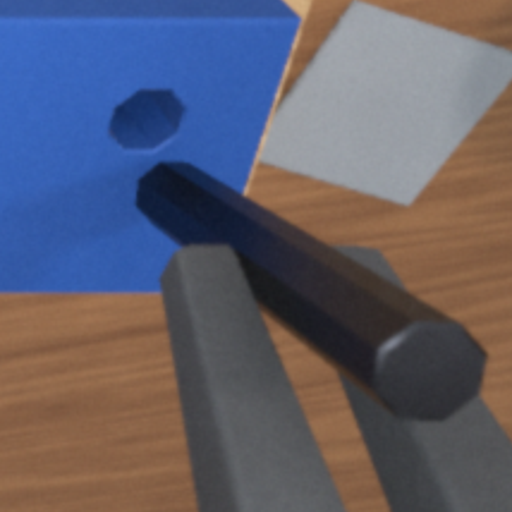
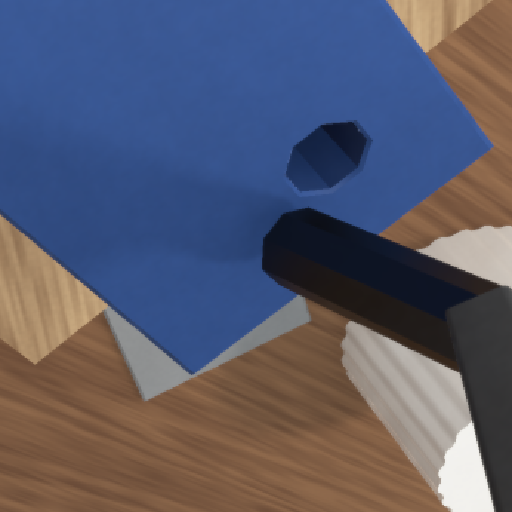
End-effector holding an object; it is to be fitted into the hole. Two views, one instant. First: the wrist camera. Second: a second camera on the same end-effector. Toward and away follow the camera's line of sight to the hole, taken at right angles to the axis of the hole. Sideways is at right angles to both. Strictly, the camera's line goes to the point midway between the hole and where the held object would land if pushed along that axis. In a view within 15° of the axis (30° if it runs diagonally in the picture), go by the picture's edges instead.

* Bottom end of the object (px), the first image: (169, 193)
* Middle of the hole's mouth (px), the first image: (147, 122)
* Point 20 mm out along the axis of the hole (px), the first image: (225, 238)
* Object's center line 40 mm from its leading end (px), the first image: (360, 324)
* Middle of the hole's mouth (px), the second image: (327, 159)
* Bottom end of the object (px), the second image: (291, 245)
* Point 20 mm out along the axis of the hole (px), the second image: (457, 307)
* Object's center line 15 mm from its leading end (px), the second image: (422, 303)
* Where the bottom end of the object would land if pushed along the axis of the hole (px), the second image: (278, 228)
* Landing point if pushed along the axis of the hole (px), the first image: (160, 179)
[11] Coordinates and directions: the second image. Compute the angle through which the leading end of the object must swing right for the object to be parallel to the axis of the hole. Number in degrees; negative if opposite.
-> 20
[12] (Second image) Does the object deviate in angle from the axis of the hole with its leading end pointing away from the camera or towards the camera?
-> Away
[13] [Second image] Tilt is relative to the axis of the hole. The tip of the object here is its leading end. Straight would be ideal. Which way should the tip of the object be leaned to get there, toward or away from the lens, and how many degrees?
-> Toward the lens, 6°
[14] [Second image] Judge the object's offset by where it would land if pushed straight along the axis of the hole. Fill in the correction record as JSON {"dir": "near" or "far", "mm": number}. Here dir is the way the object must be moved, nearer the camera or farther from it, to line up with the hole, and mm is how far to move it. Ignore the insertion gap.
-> {"dir": "near", "mm": 3.3}
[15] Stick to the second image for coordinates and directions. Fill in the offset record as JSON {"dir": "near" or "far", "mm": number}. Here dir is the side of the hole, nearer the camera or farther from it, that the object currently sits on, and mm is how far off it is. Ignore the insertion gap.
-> {"dir": "far", "mm": 3.3}
